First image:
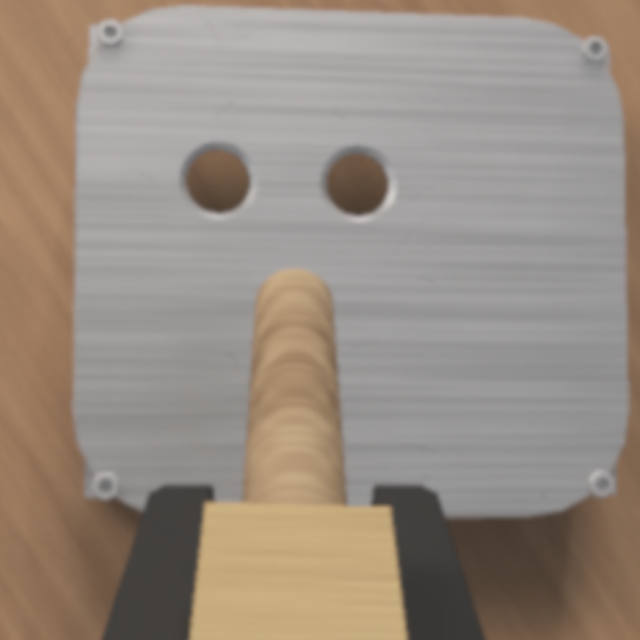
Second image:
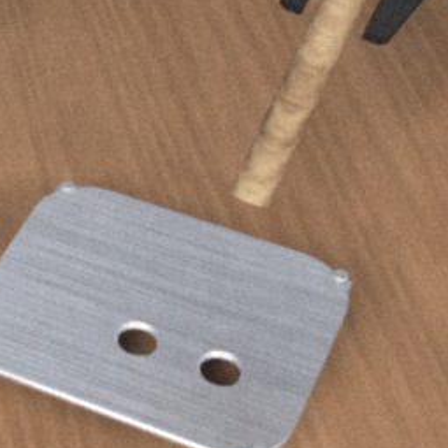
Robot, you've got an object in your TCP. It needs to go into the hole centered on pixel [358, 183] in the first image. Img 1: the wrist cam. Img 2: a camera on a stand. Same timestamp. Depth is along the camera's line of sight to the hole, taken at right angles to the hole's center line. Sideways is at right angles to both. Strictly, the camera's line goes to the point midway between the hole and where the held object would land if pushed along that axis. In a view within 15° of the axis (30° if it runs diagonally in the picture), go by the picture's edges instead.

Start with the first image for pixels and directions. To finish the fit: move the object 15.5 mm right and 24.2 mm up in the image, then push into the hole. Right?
Not yet. Swing the object's tail end 6 degrees right and 29 degrees up in the image, pivoting on its lower end. Then make that move, and slide it straight in.
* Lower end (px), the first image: (294, 305)
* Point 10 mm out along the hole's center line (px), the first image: (369, 171)
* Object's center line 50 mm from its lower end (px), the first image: (294, 508)
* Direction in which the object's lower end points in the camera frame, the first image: [0.01, -0.43, 0.90]
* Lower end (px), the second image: (249, 198)
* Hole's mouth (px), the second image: (137, 338)
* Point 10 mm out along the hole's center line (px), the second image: (143, 313)
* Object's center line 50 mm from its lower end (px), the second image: (333, 19)
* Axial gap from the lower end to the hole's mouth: 39.2 mm
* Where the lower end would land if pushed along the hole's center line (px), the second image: (221, 303)
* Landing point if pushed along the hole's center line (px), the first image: (266, 326)
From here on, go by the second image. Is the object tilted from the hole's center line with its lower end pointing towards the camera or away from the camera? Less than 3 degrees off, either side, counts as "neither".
Towards
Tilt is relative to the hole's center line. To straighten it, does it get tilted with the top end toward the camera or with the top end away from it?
Top toward
